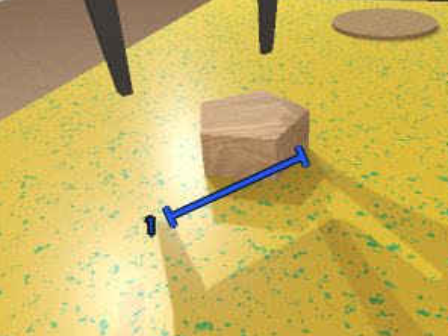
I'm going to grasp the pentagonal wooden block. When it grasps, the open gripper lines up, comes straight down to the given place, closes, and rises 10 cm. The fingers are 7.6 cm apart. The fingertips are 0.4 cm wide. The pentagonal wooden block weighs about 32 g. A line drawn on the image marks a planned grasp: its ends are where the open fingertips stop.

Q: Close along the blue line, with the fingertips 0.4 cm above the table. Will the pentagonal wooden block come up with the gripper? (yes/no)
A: no
